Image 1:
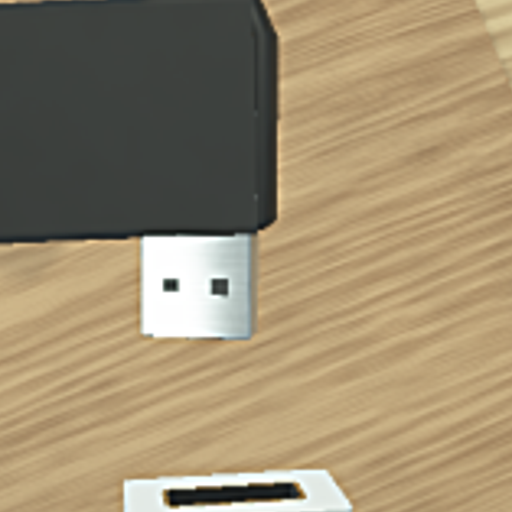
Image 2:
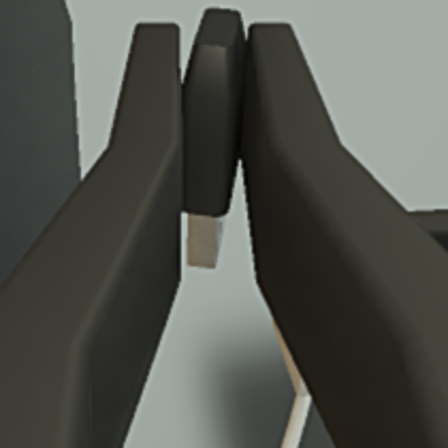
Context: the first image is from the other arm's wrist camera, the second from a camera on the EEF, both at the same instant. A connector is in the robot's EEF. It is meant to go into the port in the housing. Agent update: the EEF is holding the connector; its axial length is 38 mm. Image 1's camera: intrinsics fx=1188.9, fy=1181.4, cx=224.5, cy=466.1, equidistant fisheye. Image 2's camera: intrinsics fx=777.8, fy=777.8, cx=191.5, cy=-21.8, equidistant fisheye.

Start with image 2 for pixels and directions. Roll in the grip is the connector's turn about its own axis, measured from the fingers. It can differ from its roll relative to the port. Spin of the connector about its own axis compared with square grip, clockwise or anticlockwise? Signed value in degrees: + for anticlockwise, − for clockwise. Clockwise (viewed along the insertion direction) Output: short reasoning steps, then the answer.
Across its tip, its midline runs from [192, 240] to [221, 244]
Square in the fingers, that would run from [192, 242] to [221, 242]
So it's rolled about 11° clockwise
Answer: -11

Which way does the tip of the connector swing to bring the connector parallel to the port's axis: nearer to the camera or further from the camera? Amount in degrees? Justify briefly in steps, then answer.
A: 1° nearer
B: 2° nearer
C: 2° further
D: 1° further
Tip at [206, 242]
30 mm back along its center line: [215, 80]
If it were straight, that would be at [213, 83]
The difference has a component of 3.4 px further from the camera
At about 4.09 px/mm, that's 3.4 / 4.09 = 0.8 mm
Its rear end leans asin(0.8 / 30) = 2° that way, so its tip points nearer to the camera
Answer: C

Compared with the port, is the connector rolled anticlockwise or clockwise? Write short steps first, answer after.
Across its tip, its midline runs from [192, 240] to [221, 244]
Matched to the port, that would run from [192, 243] to [220, 240]
So it's rolled about 20° clockwise
Answer: Clockwise

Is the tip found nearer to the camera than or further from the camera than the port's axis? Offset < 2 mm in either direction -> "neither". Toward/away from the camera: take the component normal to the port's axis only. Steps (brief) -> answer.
Image 2: tip at [206, 242], port at [331, 268]
Image 1: tip at [200, 334], port at [233, 494]
Let g be the gap along the axis, d the offset away from image 2's camera, and s the offset to the right in image 2
s ≈ -20.8 mm
In image 2 it looks 0.5 mm out along the axis: 0.7 g + 0.71 d + 0.08 s = 0.5
In image 1 it looks 17.5 mm out along the axis: 0.95 g - 0.07 d - 0.31 s = 17.5
Solving: g = 11.1 mm, d = -7.9 mm
Answer: Nearer

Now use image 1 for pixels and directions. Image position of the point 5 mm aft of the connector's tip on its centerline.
[200, 289]

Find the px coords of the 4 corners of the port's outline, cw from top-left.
[165, 490], [293, 482], [302, 498], [170, 506]

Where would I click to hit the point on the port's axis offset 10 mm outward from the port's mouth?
[231, 390]

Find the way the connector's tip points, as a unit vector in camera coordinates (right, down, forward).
[0.00, 0.95, 0.31]

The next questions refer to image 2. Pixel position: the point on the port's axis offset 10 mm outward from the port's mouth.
[339, 227]

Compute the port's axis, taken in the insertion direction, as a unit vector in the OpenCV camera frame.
[-0.02, 0.90, 0.43]

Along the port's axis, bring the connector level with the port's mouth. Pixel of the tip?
[204, 288]

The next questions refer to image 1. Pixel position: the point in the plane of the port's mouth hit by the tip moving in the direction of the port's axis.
[202, 432]

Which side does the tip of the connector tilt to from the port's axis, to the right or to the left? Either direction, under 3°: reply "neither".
neither
